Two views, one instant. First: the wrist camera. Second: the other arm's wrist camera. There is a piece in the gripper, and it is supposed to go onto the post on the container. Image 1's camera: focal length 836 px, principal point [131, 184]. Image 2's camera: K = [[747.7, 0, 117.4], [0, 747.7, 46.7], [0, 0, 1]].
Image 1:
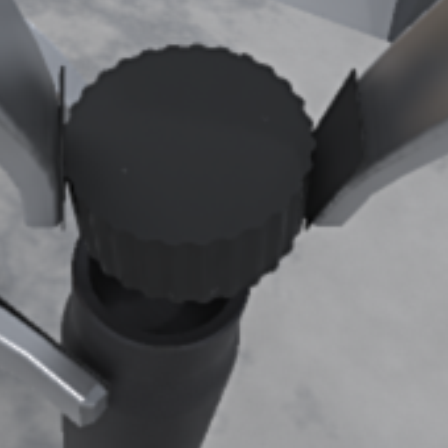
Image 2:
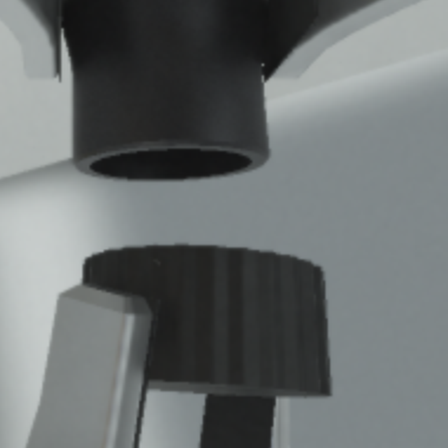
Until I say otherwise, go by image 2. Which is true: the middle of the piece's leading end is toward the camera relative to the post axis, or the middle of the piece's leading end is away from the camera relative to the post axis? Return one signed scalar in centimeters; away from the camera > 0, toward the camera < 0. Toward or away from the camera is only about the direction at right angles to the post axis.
0.1
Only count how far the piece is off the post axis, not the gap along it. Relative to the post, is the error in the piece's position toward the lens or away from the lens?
Away from the lens
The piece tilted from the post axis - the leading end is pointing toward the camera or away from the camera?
Away
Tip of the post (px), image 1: [162, 265]
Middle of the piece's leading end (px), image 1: [188, 200]
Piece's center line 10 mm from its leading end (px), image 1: [187, 169]
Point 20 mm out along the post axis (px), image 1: [172, 213]
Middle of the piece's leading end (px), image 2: [201, 269]
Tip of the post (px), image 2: [170, 165]
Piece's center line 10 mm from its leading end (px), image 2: [200, 327]
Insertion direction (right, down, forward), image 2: [-0.02, -0.94, 0.34]
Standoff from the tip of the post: 1.9 cm
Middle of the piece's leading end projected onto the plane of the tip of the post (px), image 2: [195, 166]
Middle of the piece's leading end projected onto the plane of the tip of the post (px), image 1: [178, 250]
